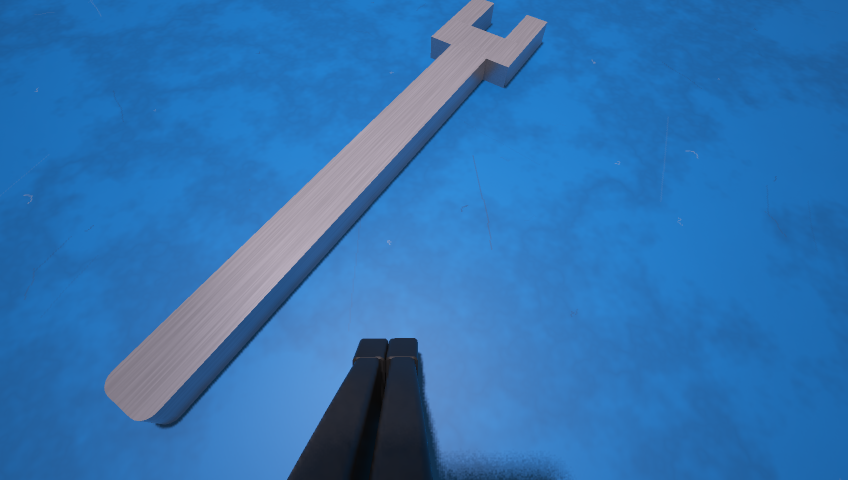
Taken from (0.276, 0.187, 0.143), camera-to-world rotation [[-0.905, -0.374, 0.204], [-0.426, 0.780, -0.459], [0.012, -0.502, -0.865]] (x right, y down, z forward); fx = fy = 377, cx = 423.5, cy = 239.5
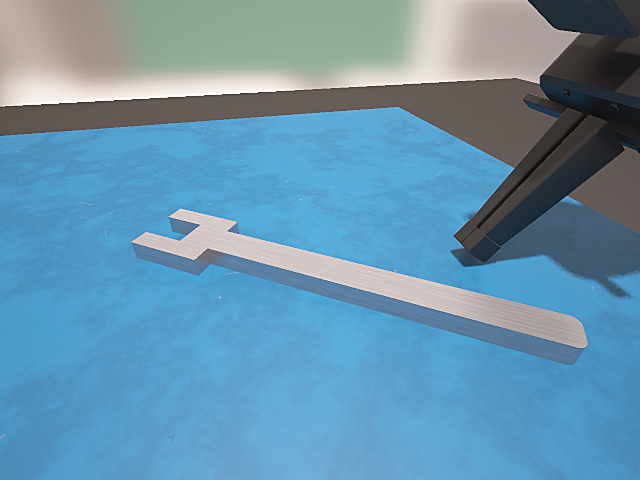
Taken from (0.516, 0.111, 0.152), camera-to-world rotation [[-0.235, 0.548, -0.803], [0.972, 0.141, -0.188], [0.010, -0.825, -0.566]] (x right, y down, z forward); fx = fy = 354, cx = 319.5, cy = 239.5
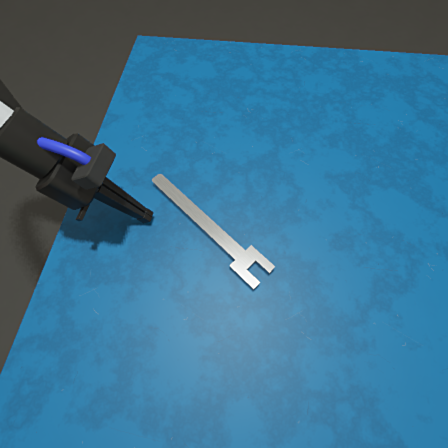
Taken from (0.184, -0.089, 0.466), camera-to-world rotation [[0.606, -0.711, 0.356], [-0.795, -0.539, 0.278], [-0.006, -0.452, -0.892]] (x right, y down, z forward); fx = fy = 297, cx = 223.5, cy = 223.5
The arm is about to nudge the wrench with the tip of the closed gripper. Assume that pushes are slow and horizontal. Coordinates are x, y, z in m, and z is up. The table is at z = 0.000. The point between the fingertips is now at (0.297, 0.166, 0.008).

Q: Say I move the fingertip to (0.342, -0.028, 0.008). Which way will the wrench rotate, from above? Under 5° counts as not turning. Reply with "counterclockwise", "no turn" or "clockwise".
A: counterclockwise
